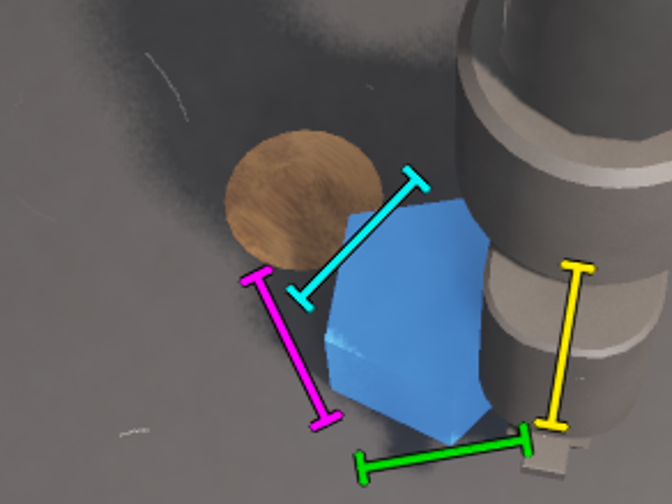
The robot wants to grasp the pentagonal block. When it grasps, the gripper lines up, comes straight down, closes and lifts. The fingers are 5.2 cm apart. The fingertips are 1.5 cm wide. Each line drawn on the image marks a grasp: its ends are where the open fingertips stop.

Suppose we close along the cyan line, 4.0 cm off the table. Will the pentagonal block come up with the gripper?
No.
